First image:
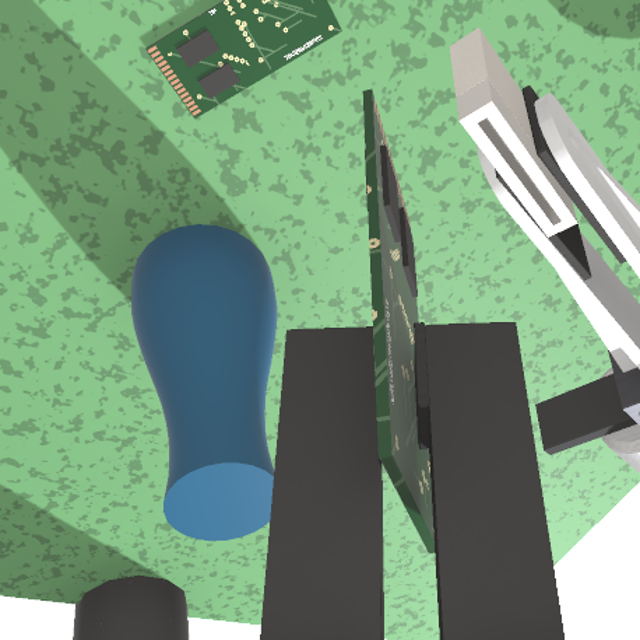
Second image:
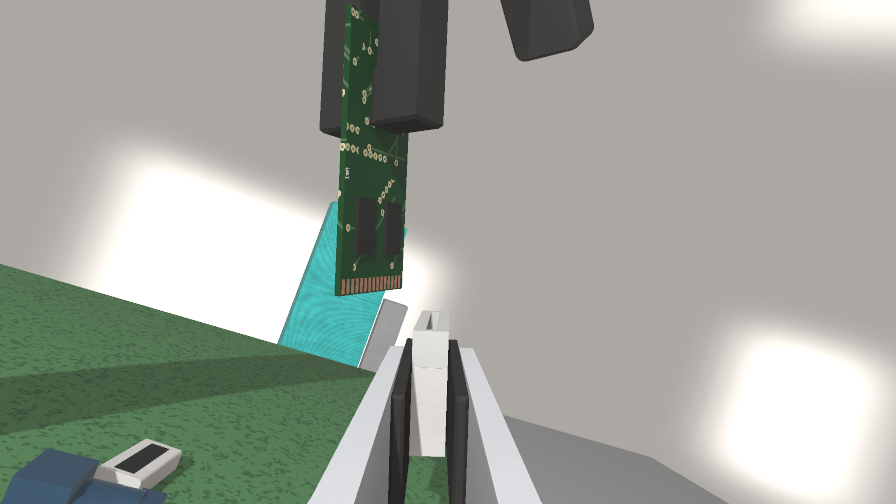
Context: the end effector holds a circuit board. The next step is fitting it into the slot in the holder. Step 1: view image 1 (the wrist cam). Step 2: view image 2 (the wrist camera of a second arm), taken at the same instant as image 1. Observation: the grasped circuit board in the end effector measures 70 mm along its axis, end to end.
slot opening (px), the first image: (522, 175)
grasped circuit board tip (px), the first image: (388, 162)
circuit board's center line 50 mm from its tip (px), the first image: (404, 387)
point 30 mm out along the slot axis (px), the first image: (545, 290)
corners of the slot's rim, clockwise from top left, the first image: (477, 123), (486, 117), (562, 221), (553, 225)
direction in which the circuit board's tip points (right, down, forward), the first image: [-0.06, -0.82, 0.57]
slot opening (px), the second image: (433, 319)
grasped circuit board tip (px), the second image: (371, 292)
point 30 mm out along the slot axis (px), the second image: (437, 186)
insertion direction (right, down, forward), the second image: [-0.03, 1.00, 0.00]
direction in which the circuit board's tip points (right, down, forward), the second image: [-0.04, 1.00, 0.01]
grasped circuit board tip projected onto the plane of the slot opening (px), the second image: (370, 307)
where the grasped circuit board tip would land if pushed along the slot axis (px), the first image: (388, 147)
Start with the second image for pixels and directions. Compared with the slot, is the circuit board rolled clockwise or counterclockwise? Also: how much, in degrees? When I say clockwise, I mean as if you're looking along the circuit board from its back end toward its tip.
clockwise, 23 degrees
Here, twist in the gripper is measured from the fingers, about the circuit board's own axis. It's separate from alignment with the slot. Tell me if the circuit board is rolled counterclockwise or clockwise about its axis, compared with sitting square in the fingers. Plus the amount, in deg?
counterclockwise, 11 degrees
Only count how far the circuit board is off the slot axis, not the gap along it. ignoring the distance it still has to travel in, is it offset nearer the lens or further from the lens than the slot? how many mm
further from the lens, 22.7 mm
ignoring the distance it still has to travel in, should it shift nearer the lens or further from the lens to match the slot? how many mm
nearer the lens, 22.7 mm
